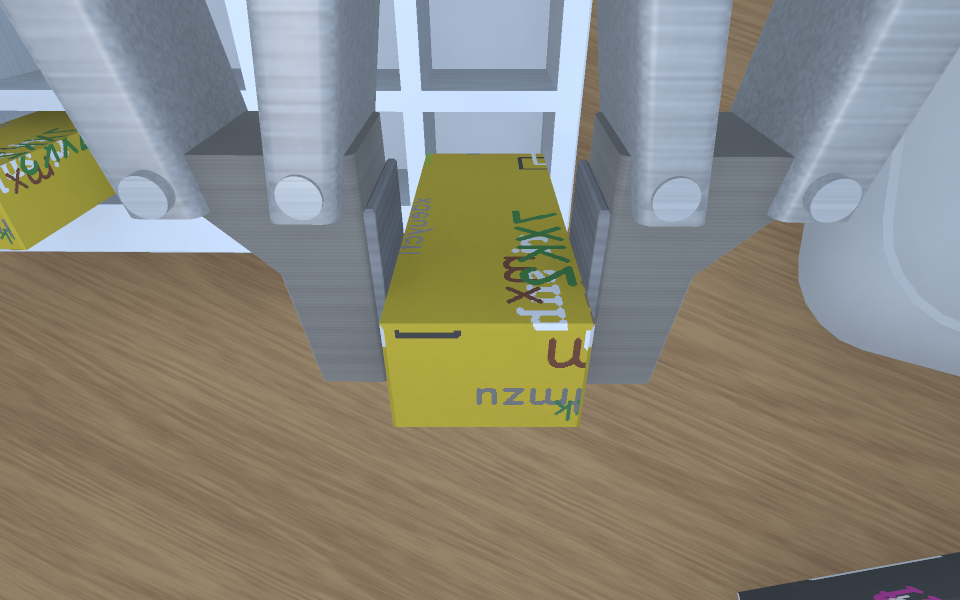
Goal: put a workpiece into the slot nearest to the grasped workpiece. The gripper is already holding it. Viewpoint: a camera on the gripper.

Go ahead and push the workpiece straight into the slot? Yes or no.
Yes. It's lined up and straight, so push it straight in.

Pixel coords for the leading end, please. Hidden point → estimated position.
[484, 190]

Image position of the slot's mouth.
[488, 161]

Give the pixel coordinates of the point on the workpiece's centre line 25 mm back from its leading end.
[485, 246]

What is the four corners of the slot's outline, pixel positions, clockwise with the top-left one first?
[422, 111], [555, 112], [548, 206], [428, 206]

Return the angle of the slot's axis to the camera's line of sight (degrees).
19

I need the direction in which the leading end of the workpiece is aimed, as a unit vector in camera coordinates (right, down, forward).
[0.00, -0.56, 0.83]

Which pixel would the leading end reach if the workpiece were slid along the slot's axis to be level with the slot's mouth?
[485, 160]

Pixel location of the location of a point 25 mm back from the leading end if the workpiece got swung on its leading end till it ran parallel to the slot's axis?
[483, 246]
